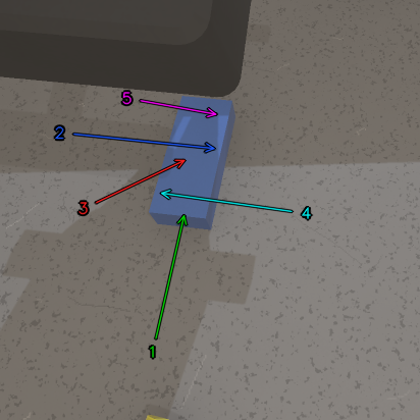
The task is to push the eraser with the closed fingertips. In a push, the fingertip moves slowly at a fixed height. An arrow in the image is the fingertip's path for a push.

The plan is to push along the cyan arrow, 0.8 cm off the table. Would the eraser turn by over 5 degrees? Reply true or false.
true
